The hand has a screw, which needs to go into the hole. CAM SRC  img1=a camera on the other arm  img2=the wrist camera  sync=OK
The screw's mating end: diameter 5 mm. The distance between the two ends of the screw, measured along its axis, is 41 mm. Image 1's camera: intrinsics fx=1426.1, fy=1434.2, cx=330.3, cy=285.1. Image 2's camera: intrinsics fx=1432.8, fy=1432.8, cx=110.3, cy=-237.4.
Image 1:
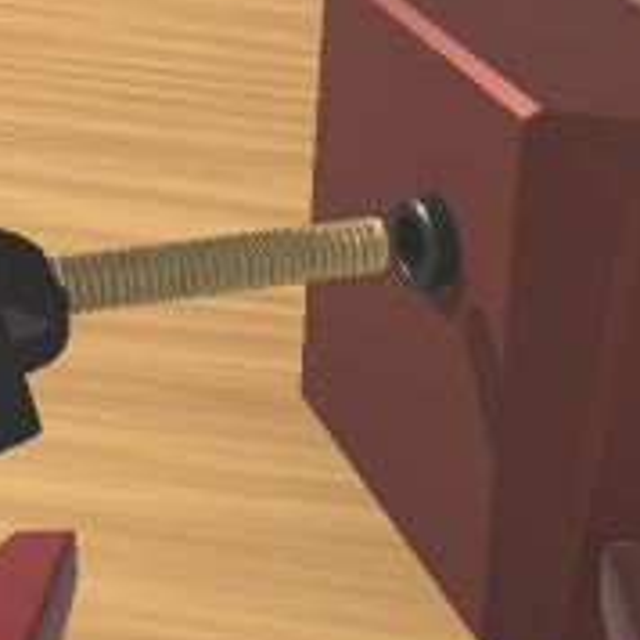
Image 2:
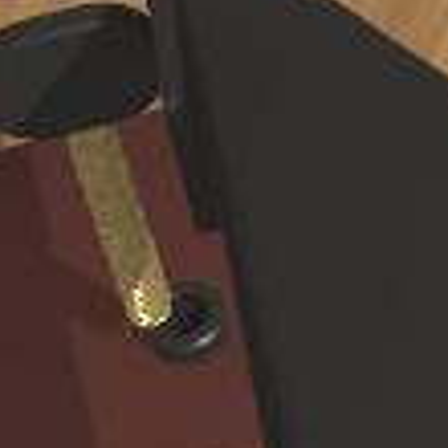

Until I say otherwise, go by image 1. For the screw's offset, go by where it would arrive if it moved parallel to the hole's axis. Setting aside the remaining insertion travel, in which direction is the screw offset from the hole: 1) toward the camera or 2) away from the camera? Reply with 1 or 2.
1

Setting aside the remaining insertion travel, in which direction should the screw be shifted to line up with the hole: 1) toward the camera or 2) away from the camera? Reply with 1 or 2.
2

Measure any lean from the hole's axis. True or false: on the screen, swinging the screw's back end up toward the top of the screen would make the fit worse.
True

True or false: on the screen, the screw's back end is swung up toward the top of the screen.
True
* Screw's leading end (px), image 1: (376, 244)
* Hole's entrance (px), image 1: (409, 246)
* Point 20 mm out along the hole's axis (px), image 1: (201, 284)
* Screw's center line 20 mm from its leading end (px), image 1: (155, 274)
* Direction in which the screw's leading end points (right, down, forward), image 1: [0.91, -0.13, 0.40]
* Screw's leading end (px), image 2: (149, 308)
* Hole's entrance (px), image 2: (183, 312)
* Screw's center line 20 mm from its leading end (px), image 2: (106, 179)
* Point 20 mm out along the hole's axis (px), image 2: (142, 181)
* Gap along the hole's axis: 5.0 mm
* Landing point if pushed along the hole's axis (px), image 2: (160, 340)
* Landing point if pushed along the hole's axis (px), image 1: (428, 235)
